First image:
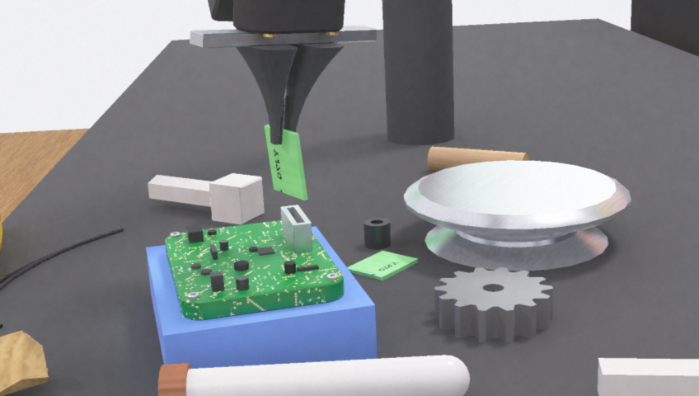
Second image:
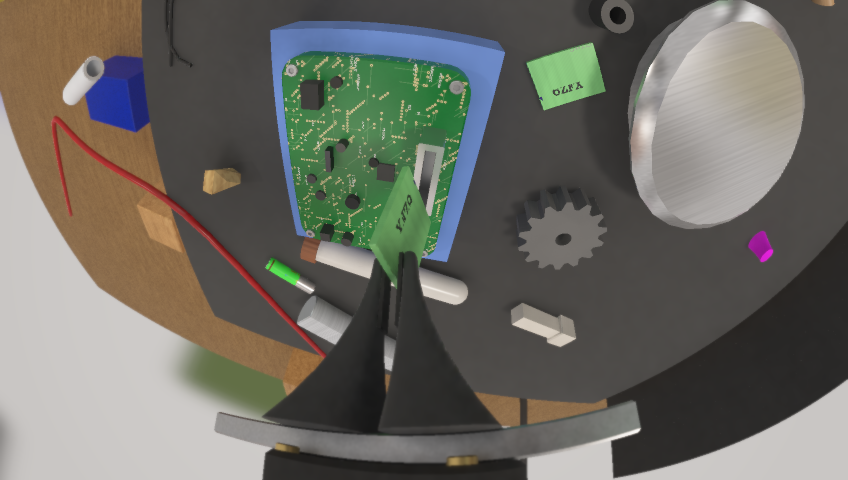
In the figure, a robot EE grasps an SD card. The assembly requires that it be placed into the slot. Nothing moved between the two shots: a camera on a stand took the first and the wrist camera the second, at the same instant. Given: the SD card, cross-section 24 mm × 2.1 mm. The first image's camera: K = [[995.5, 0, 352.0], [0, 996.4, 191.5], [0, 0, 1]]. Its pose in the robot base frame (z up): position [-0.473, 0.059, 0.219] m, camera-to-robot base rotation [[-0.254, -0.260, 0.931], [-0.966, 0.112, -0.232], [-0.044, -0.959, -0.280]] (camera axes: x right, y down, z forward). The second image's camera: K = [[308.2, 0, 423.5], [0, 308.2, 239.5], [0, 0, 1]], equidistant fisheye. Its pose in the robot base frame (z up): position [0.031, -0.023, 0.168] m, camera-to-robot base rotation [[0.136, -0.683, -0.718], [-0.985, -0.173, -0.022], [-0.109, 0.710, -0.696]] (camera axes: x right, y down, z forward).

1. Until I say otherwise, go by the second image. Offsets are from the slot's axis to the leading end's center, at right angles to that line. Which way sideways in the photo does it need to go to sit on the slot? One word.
right

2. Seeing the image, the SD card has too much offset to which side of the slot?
The left
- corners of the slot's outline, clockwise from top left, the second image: [424, 150], [436, 152], [425, 210], [415, 209]

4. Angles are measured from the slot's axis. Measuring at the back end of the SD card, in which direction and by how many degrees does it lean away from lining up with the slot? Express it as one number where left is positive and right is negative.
+5°
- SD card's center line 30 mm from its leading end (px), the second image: [393, 269]
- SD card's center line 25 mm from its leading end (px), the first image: [283, 143]

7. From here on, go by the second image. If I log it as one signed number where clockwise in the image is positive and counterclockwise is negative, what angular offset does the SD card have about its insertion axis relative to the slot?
-25°

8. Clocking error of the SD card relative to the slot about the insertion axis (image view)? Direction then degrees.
CCW 25 deg
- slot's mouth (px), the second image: [425, 182]
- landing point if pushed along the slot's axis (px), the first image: [291, 214]
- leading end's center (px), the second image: [417, 196]
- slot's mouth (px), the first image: [295, 214]
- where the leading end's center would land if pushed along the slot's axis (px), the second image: [421, 179]
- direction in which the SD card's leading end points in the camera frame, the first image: [0.11, 0.93, 0.36]

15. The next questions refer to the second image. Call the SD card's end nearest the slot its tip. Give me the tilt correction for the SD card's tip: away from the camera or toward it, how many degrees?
Away from the camera, 4°

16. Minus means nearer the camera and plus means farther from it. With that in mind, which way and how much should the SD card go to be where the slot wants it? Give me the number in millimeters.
+1 mm

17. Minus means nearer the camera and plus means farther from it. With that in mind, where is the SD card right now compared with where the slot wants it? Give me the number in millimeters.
-1 mm
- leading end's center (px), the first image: [290, 194]
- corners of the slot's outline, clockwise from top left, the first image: [286, 207], [294, 206], [305, 222], [297, 223]

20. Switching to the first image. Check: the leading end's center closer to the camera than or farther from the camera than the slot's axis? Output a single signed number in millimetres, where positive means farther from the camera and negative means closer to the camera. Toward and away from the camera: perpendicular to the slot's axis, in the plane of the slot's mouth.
1
